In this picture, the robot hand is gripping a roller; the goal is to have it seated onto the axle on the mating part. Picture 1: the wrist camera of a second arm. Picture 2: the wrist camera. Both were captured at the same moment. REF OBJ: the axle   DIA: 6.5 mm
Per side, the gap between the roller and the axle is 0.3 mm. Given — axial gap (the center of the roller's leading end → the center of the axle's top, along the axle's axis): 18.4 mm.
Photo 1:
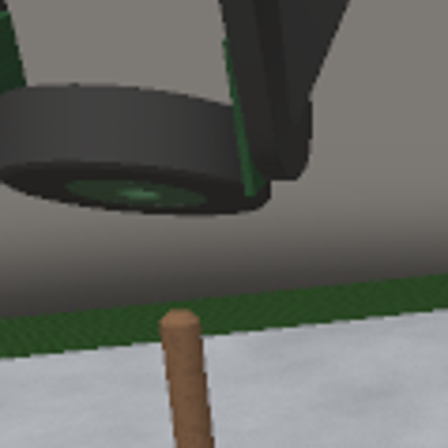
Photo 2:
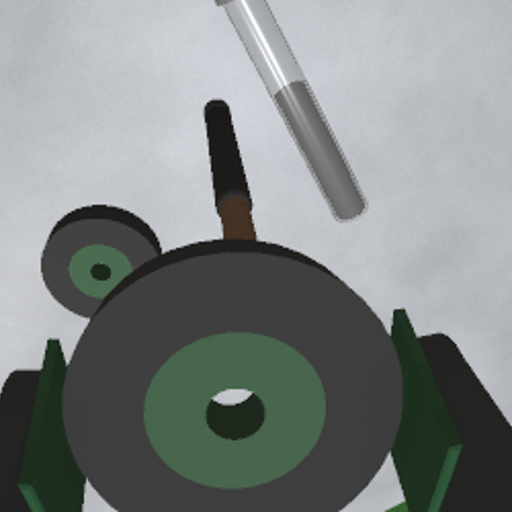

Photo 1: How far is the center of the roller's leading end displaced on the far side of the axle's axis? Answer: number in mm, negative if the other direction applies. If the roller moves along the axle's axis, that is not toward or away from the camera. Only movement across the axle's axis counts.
3
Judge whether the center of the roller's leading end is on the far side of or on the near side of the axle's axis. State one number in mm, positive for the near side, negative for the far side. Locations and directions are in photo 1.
-3
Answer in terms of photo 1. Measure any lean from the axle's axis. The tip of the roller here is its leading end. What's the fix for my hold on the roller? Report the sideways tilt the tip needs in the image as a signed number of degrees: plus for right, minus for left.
8°
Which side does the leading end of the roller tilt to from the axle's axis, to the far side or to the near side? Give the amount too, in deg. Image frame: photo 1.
near side, 18°
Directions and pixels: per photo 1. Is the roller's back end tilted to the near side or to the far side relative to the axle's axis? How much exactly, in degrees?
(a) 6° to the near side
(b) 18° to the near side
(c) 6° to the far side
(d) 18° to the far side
d
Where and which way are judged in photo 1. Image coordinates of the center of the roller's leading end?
(136, 194)
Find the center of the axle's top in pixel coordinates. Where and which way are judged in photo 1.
(178, 312)
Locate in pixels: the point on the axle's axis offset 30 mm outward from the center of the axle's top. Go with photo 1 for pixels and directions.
(154, 117)
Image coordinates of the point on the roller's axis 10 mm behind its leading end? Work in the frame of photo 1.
(137, 128)
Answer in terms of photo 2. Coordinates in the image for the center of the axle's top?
(254, 313)
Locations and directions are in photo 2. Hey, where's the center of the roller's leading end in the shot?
(229, 381)
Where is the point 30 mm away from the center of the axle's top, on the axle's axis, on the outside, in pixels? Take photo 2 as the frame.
(278, 444)
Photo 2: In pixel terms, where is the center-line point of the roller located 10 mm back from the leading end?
(234, 410)
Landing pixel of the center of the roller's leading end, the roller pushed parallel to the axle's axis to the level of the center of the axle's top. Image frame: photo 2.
(221, 308)
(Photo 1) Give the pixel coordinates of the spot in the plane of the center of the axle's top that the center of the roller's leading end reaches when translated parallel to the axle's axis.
(152, 309)
